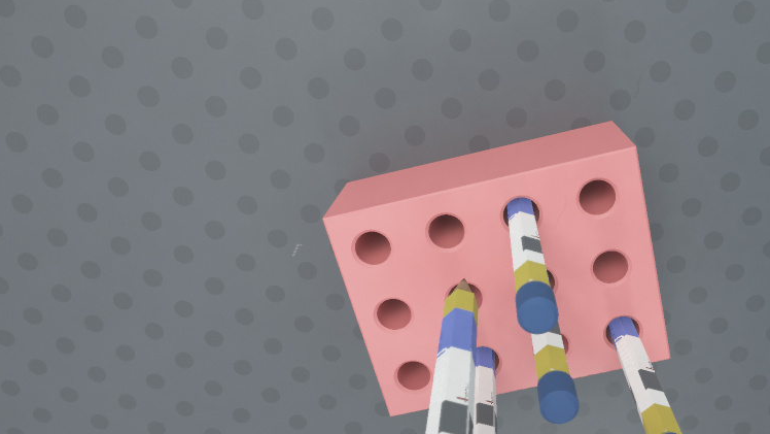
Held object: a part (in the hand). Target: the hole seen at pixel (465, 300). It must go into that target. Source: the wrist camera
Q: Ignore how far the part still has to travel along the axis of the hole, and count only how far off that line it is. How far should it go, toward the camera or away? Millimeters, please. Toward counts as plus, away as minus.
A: -15.3 mm
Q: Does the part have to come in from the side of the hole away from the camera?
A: No
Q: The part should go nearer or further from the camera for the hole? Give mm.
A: Further, 15.3 mm.
